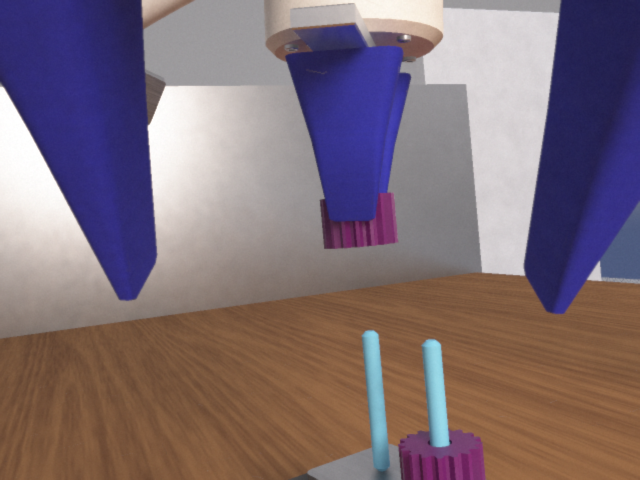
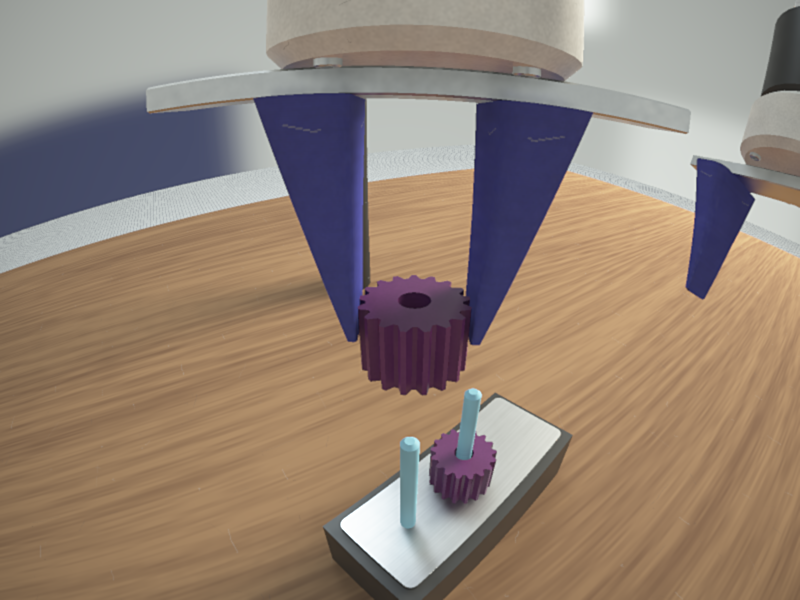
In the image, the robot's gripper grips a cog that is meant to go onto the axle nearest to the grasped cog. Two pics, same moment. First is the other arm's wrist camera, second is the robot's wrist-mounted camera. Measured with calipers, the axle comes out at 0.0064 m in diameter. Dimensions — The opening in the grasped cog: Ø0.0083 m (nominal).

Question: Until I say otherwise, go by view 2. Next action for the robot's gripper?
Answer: It's lined up and straight, so push it straight on.
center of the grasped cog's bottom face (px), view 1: (361, 245)
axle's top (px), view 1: (369, 331)
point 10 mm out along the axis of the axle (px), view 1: (367, 305)
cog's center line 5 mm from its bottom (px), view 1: (359, 232)
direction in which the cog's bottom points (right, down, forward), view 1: [0.09, 1.00, 0.03]
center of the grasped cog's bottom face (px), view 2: (413, 360)
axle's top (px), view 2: (409, 441)
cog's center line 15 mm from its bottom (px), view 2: (414, 313)
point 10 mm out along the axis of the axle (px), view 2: (410, 419)
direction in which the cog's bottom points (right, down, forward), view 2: [0.00, 0.87, 0.49]
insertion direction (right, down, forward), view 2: [0.00, 0.87, 0.49]
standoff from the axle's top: 33.1 mm
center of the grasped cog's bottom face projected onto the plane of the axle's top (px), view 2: (411, 441)
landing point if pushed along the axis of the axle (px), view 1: (368, 331)
